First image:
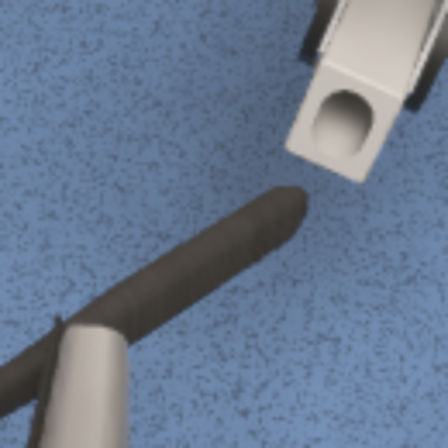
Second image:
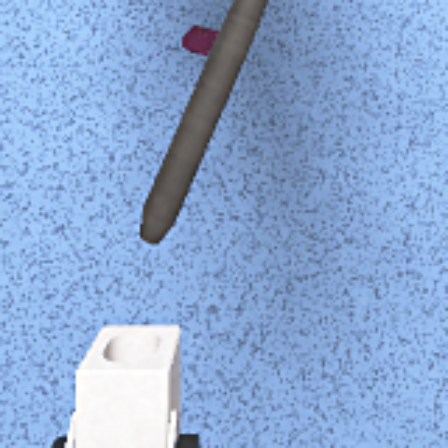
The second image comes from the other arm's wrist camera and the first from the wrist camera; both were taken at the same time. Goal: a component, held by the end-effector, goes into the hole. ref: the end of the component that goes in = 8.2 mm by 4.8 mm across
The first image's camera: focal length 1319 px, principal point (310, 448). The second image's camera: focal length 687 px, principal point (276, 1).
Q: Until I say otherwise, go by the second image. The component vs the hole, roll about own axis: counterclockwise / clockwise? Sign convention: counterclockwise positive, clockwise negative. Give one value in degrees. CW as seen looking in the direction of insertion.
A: 16

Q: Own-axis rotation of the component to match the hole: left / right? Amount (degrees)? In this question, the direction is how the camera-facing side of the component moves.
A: Left, 16°

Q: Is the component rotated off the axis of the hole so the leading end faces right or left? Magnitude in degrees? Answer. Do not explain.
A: Left, 23°

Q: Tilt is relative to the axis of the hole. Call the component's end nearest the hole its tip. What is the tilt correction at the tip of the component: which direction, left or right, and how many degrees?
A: Right, 23°
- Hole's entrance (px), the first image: (342, 124)
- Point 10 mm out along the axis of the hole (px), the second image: (133, 275)
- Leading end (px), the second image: (148, 238)
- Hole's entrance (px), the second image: (132, 346)
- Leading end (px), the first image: (299, 202)

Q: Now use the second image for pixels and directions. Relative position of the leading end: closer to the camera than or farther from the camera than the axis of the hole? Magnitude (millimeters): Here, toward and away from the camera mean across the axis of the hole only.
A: Farther, 4.6 mm

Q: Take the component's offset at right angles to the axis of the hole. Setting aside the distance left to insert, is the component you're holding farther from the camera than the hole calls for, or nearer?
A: Farther
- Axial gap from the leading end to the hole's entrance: 14.0 mm
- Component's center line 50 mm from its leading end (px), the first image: (39, 369)
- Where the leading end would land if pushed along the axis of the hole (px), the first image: (321, 148)
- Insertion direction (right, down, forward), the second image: [0.00, 1.00, -0.08]
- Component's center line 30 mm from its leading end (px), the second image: (225, 59)
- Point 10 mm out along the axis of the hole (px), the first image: (327, 163)
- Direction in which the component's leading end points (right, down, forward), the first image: [0.57, -0.49, 0.66]
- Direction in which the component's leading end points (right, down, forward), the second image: [-0.39, 0.91, -0.11]

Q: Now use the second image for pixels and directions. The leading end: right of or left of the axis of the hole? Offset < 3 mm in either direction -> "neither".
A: neither
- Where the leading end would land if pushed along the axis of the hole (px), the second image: (147, 332)
